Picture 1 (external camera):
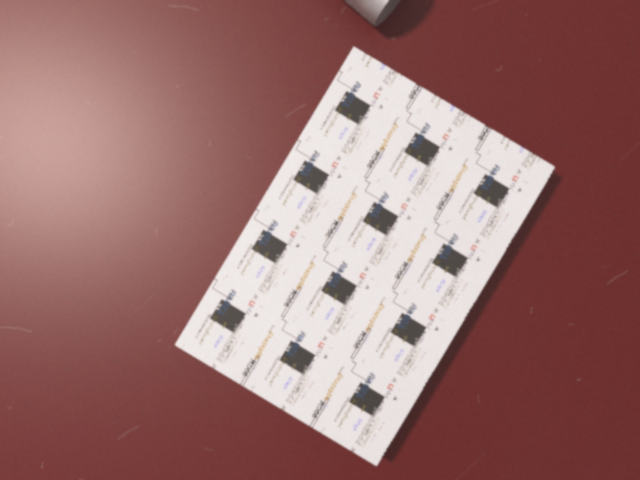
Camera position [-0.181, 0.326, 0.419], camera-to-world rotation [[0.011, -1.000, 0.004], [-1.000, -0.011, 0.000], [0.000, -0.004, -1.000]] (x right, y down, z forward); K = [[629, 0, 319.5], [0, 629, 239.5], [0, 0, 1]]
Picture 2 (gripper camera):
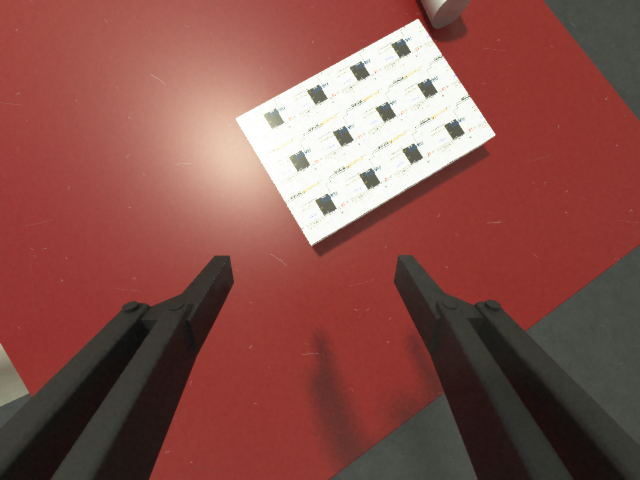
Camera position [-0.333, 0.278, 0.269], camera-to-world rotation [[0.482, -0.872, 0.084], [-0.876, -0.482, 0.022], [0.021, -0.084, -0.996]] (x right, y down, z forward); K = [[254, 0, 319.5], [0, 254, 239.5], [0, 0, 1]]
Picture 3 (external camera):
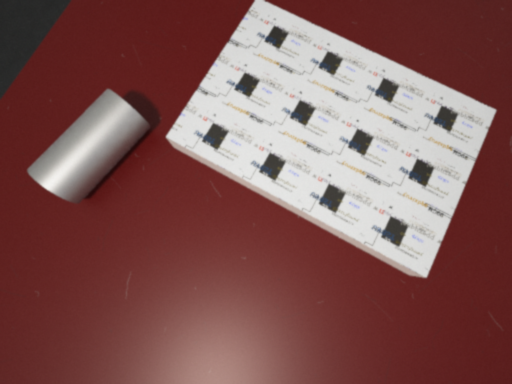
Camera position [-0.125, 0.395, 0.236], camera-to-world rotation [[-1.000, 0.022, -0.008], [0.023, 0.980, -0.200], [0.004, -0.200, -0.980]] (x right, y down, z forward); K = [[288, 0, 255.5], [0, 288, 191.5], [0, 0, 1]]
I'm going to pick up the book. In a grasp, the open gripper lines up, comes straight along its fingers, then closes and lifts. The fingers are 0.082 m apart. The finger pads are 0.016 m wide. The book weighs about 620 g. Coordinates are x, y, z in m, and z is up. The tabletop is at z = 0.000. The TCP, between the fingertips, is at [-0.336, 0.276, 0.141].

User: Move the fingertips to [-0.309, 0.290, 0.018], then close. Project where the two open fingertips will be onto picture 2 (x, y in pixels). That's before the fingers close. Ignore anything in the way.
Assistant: [273, 234] and [356, 234]

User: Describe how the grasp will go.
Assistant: It slips out as the fingers close.

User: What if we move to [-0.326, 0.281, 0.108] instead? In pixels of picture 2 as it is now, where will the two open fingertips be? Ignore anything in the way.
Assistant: [250, 249] and [380, 249]

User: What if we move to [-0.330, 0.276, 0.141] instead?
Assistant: [238, 258] and [401, 258]

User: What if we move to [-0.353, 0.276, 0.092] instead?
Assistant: [242, 289] and [362, 288]

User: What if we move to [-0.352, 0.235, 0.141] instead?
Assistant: [288, 339] and [453, 337]

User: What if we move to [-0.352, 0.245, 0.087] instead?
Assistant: [283, 308] and [400, 307]

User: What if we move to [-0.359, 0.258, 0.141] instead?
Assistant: [241, 329] and [407, 328]

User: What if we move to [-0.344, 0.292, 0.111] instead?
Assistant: [219, 266] and [352, 266]

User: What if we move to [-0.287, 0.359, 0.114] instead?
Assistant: [171, 134] and [302, 135]
